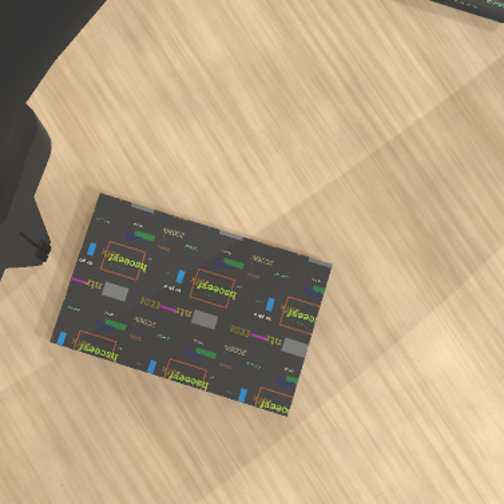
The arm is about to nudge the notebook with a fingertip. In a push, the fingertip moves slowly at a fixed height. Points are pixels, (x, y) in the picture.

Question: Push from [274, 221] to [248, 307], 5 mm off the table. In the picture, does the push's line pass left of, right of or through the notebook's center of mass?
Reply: Right of it

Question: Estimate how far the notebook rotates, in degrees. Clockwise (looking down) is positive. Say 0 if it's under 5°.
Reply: 22
